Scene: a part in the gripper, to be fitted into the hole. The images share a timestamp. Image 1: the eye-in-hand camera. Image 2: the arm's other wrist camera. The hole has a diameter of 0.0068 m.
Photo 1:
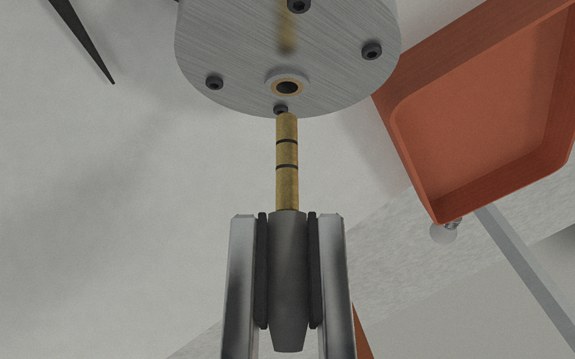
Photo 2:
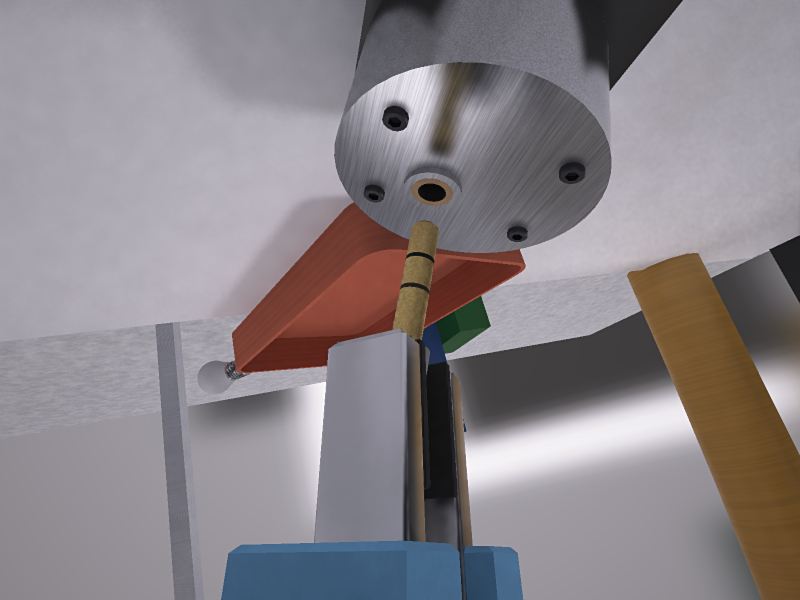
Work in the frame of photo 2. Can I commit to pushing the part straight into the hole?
Yes. It's lined up and straight, so guide it straight in.
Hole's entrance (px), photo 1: [287, 87]
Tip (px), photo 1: [286, 115]
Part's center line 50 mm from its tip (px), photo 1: [287, 292]
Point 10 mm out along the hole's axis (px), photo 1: [287, 116]
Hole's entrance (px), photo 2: [431, 192]
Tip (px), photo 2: [426, 226]
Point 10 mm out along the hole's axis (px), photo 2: [425, 227]
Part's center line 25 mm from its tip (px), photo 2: [408, 325]
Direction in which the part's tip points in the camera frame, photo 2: [0.17, -0.90, 0.41]
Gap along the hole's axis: 9.8 mm
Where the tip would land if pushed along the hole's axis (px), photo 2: [432, 192]
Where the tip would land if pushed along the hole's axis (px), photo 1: [286, 87]
